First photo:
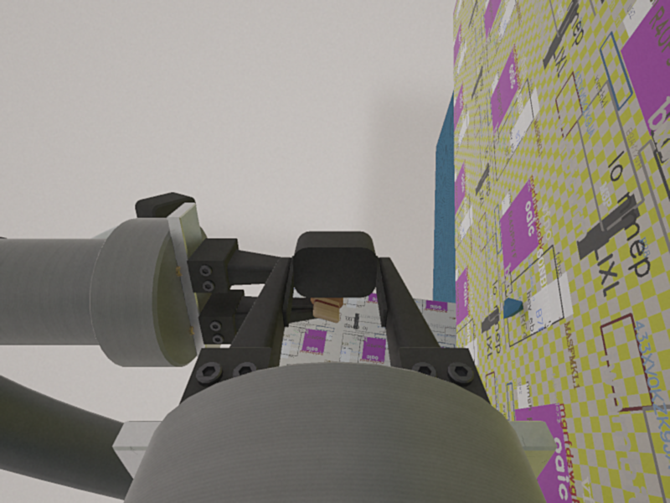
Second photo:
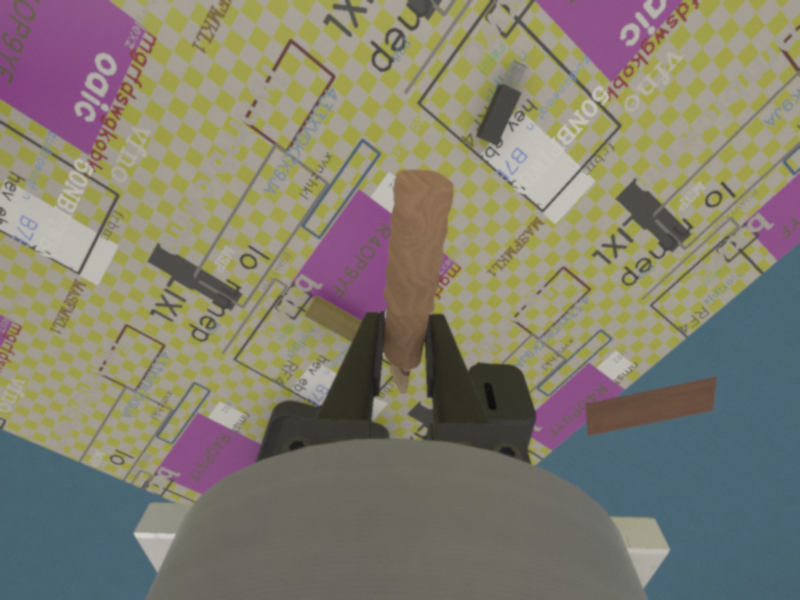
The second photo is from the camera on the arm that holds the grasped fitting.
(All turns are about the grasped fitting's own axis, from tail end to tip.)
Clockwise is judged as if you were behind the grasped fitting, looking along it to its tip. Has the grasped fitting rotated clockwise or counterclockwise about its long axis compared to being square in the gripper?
Counterclockwise
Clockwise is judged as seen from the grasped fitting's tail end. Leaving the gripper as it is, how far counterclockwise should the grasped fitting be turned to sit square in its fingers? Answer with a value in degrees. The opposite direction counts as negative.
-21
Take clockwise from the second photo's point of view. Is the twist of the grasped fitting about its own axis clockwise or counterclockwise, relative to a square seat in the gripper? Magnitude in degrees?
Counterclockwise, 21 deg
